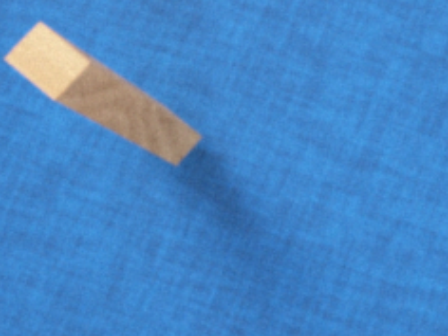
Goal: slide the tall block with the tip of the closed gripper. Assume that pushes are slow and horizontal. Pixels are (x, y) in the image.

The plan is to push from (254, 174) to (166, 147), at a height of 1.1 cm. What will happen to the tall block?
It slides, and turns clockwise by about 15° (seen from above).
